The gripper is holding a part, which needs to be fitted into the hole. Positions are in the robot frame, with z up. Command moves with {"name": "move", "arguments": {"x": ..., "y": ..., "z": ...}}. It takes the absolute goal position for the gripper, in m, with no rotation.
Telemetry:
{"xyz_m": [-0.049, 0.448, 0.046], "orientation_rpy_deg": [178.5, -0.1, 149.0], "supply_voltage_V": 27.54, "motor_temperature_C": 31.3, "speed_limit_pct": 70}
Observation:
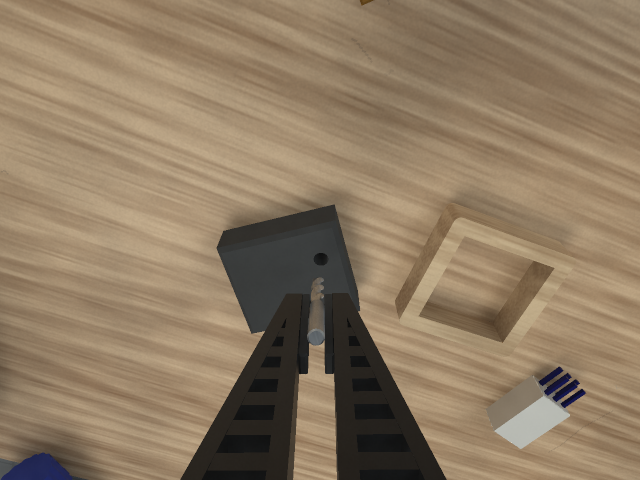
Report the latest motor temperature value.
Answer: 31.3 C

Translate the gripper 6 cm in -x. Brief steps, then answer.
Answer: Now at [-0.049, 0.448, 0.046]
Move by [-0.060, 0.000, 0.000]
x: -0.049 - 0.060 = -0.109
y: 0.448 + 0.000 = 0.448
z: 0.046 + 0.000 = 0.046
Answer: {"name": "move", "arguments": {"x": -0.109, "y": 0.448, "z": 0.046}}
